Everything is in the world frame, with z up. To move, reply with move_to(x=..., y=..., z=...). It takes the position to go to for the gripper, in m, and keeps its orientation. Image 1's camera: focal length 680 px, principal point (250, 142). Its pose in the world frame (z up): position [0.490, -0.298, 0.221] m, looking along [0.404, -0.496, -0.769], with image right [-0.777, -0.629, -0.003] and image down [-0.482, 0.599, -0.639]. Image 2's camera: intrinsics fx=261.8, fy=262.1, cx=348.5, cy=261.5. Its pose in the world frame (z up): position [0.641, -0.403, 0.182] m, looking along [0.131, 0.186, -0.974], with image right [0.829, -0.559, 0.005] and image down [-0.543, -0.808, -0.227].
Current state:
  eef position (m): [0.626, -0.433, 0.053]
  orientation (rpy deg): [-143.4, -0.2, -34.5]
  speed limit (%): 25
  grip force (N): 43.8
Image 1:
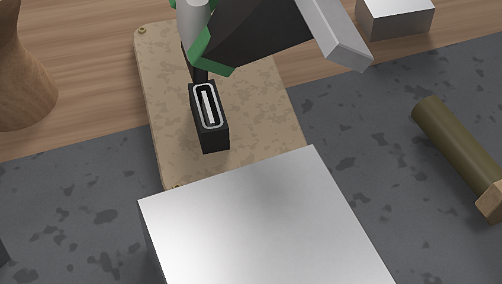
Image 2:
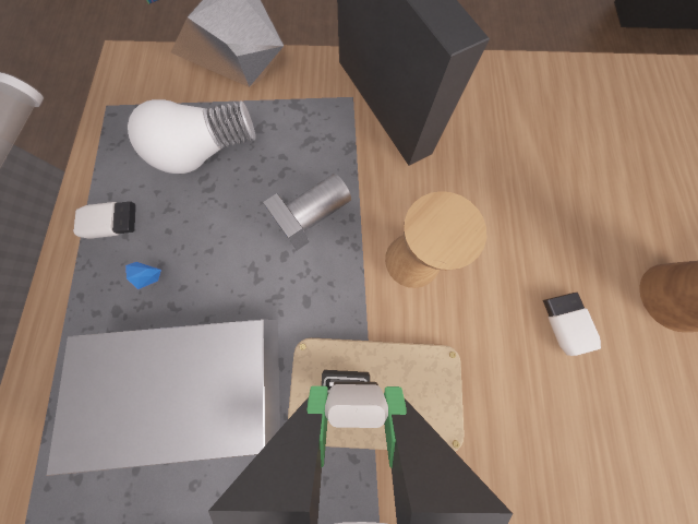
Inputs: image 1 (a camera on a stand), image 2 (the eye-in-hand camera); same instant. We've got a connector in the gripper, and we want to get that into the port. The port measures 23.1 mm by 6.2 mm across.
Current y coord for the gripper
-0.433
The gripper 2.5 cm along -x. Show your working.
Now at [0.626, -0.433, 0.053]
Move by [-0.025, 0.000, 0.000]
x: 0.626 - 0.025 = 0.601
y: -0.433 + 0.000 = -0.433
z: 0.053 + 0.000 = 0.053
Answer: move_to(x=0.601, y=-0.433, z=0.053)
